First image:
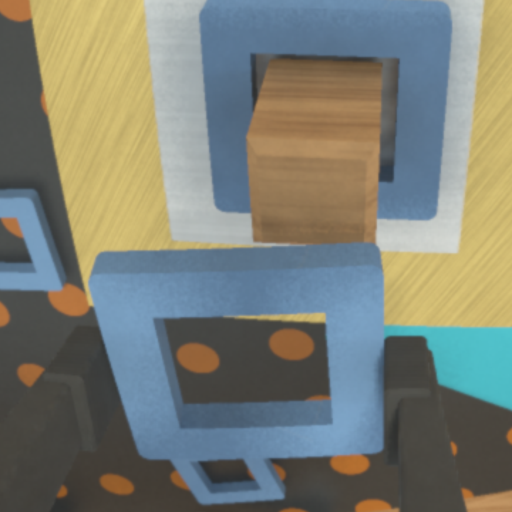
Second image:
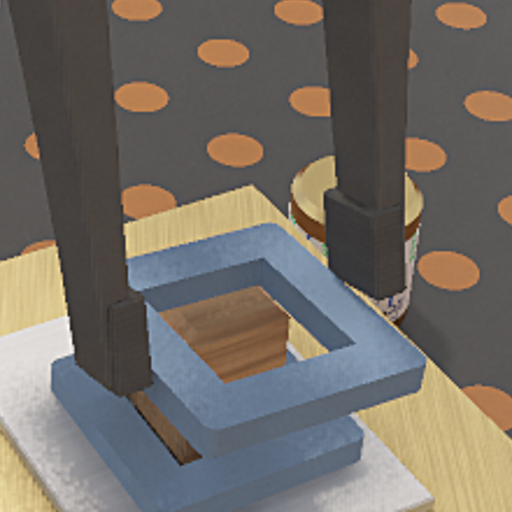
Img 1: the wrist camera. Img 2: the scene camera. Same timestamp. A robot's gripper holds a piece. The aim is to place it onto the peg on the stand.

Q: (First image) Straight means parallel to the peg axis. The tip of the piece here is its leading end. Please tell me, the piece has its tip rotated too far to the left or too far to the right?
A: Too far to the left.

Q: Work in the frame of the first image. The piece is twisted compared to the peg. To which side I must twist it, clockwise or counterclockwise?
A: Clockwise

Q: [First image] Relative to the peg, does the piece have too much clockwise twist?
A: No.

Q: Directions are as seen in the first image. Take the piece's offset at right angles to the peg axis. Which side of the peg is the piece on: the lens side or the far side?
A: the far side

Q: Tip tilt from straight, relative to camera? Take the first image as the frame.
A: 2.1° away from the camera.

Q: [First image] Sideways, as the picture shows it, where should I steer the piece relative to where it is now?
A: Further right
